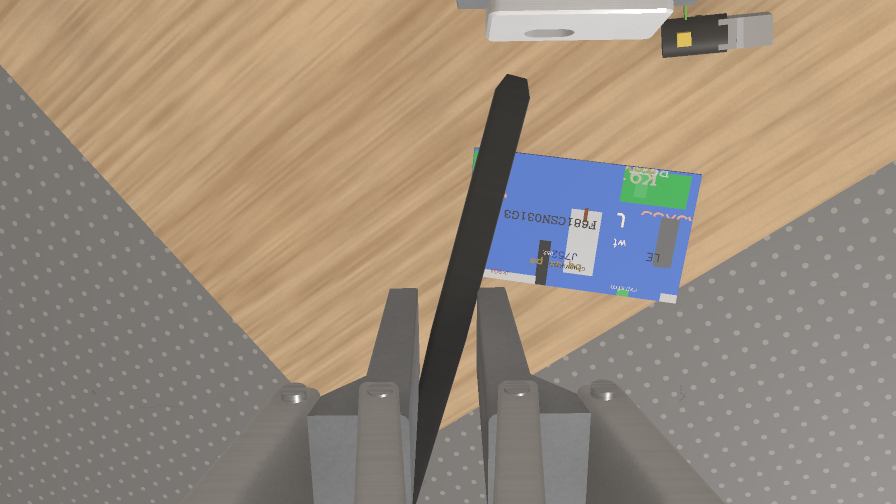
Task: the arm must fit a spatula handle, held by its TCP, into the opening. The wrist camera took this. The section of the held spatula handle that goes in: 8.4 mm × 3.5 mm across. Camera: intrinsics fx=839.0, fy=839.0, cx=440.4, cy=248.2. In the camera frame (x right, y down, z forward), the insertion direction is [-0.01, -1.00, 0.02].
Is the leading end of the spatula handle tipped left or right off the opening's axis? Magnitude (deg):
right, 15 deg

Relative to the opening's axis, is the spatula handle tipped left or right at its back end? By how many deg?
left, 15 deg

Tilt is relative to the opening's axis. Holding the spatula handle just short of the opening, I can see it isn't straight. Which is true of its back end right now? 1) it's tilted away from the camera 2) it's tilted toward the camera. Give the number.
2

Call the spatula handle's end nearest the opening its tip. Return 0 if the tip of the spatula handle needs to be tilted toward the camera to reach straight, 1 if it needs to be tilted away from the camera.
0
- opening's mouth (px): (549, 33)
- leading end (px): (516, 77)
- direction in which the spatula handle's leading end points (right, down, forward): [0.26, -0.97, 0.03]
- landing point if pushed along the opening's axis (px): (516, 37)
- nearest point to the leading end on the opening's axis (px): (549, 74)
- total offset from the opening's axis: 8 mm
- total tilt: 16 deg
